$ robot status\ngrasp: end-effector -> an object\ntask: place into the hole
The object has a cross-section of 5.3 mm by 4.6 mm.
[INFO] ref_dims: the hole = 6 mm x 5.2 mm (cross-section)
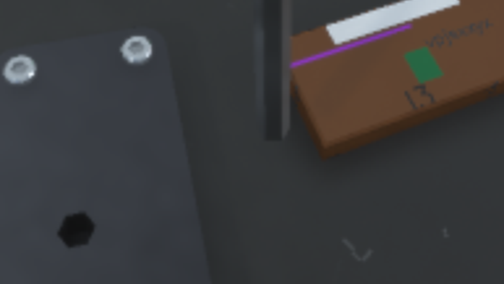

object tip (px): (273, 128)
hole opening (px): (76, 229)
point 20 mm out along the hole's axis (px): (67, 164)
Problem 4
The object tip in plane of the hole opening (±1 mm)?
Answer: no
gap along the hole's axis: 11.4 mm
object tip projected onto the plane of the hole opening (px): (269, 165)
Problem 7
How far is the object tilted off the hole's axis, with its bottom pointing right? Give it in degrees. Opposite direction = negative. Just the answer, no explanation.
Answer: 4
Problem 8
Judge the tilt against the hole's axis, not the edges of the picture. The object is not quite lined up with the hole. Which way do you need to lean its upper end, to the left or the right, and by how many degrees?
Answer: To the right, 4°
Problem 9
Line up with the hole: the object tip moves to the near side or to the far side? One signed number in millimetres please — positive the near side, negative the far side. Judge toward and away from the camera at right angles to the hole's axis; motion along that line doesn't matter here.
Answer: 9.3
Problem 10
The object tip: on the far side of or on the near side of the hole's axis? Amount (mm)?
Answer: far side, 9.3 mm
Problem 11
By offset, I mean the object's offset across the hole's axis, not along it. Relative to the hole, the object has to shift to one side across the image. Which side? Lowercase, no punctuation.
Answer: left
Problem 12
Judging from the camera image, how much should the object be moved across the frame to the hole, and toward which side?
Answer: 31.1 mm toward the left
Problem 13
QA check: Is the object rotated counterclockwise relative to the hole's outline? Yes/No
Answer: No
